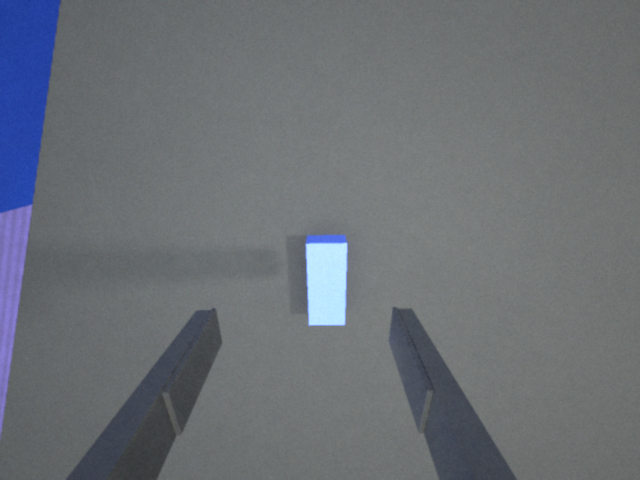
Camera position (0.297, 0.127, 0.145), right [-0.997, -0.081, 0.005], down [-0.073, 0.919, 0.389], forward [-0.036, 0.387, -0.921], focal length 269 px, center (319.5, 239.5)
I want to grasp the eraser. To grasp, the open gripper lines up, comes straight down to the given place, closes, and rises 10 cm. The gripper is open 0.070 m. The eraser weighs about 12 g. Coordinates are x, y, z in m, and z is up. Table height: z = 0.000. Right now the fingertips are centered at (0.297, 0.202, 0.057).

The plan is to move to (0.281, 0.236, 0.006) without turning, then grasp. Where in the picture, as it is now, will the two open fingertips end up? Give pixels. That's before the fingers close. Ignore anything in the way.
(276, 314) and (385, 313)

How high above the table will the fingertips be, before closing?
0.006 m

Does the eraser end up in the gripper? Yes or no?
Yes

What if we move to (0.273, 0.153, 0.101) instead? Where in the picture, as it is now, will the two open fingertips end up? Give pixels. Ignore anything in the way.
(248, 284) and (612, 281)

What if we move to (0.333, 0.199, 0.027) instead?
(167, 274) and (306, 273)

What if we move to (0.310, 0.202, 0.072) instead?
(168, 351) and (364, 350)

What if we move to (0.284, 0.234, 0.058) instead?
(251, 384) and (405, 383)

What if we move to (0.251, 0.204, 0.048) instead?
(329, 319) and (485, 318)

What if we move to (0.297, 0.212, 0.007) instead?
(249, 281) and (366, 280)

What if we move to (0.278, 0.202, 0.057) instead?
(264, 328) and (434, 326)

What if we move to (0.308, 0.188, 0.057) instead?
(186, 293) and (367, 291)
